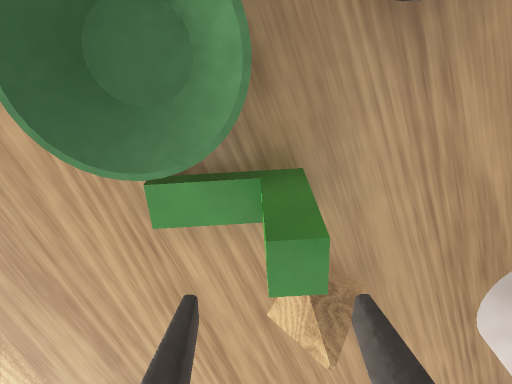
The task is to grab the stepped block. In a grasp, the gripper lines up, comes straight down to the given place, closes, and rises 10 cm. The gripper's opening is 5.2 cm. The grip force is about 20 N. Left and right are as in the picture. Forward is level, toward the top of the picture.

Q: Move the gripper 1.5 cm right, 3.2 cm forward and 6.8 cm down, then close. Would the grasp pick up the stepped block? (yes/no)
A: no
